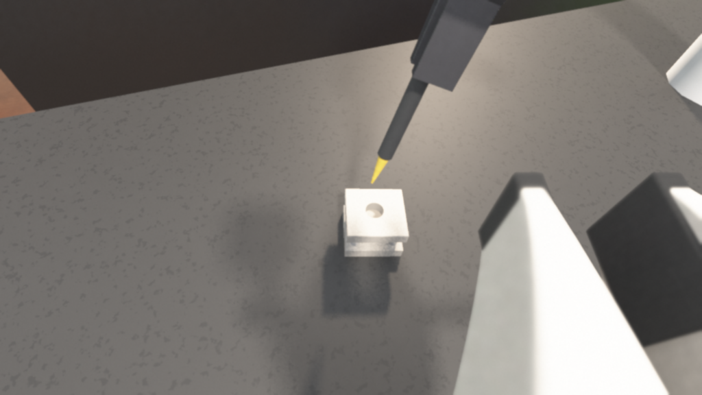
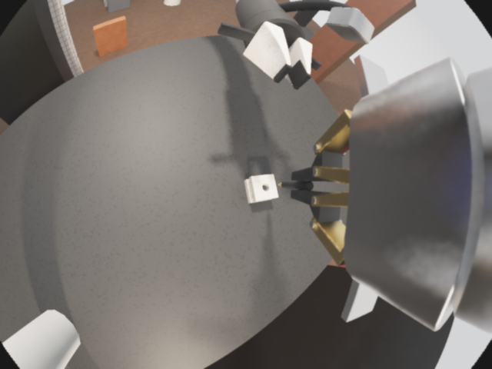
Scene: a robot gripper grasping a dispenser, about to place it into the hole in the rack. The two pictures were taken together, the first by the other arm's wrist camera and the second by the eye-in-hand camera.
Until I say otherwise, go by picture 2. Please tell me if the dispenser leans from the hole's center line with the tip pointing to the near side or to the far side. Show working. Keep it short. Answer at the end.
Tip at [278, 184]
50 mm back along its center line: [297, 185]
If it were straight, that would be at [306, 173]
The difference has a component of 11.0 px to the near side
At about 0.78 px/mm, that's 11.0 / 0.78 = 14.1 mm
Its rear end leans asin(14.1 / 50) = 16° that way, so its tip points to the far side
=> Far side
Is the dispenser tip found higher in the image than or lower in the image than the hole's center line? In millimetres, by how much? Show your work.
Tip at [278, 184], hole at [265, 187]
Gap along the axis ≈ 23.2 mm
Pushed straight in, it lands at [268, 188]
Its miss has a component of 1.8 px toward the bottom of the picture
Scale that way ≈ 0.78 px/mm
Offset = 1.8 / 0.78 = 2.3 mm
=> Lower, 2.3 mm
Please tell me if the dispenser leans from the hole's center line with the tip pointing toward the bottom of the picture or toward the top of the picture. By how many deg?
Up, 8°
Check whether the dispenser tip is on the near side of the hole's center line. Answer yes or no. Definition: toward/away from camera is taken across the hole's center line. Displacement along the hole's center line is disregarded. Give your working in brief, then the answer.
Picture 2: tip at [278, 184], hole at [265, 187]
Picture 1: tip at [371, 182], hole at [374, 210]
Let g be the gap along the axis, d the offset away from picture 2's camera, and s the offset downward in picture 2
s ≈ 2.3 mm
In picture 2 it looks 15.2 mm out along the axis: 0.51 g + 0.86 d - 0.01 s = 15.2
In picture 1 it looks 13.4 mm out along the axis: 0.57 g - 0.38 d + 0.73 s = 13.4
Solving: g = 23.2 mm, d = 3.9 mm
=> No
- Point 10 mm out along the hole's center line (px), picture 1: [377, 200]
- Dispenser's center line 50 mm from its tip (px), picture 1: [412, 95]
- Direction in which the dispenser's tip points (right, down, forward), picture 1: [-0.32, 0.71, 0.62]
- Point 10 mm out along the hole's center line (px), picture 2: [269, 185]
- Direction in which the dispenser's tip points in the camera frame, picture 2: [-0.17, -0.04, 0.99]
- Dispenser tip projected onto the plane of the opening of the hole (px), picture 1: [366, 208]
